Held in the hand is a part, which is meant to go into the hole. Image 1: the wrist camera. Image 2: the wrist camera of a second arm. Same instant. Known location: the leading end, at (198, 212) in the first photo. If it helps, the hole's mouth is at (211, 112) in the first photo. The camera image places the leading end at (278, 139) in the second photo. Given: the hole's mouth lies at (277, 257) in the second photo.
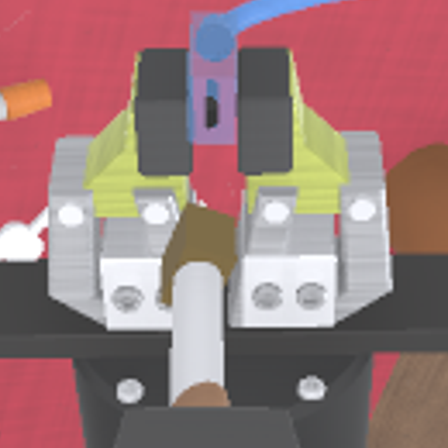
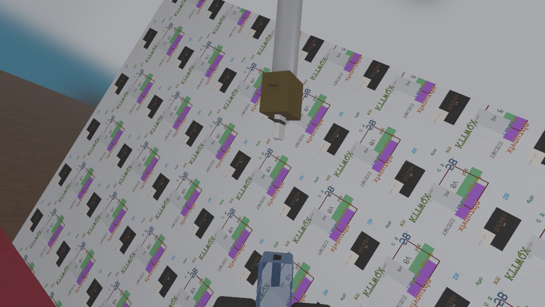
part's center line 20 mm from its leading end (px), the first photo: (197, 302)
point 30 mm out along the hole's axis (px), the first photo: (208, 218)
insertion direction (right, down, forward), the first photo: [0.02, -0.69, 0.72]
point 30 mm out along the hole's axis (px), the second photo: (285, 135)
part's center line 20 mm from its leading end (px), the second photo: (285, 62)
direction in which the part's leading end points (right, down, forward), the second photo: [-0.08, 0.99, -0.07]
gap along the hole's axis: 29 mm
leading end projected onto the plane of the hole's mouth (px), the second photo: (271, 256)
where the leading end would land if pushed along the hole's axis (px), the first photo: (202, 111)
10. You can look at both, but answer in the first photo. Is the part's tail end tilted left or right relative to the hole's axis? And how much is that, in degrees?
1° right
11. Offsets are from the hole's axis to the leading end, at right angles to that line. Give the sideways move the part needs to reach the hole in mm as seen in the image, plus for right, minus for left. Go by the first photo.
+1 mm
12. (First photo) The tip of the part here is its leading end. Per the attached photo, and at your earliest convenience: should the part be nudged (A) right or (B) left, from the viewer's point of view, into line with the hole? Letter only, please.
A
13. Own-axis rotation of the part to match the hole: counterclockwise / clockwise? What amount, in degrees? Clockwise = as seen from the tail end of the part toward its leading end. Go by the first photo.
Hard to tell from this view: somewhere between 7° counterclockwise and 35° counterclockwise. I'd look again from closer, or from another side.
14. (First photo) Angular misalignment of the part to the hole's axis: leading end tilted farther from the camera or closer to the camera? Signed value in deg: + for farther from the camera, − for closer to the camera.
-2
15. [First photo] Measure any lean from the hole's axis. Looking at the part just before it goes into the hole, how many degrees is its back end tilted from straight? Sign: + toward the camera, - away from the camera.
-2°
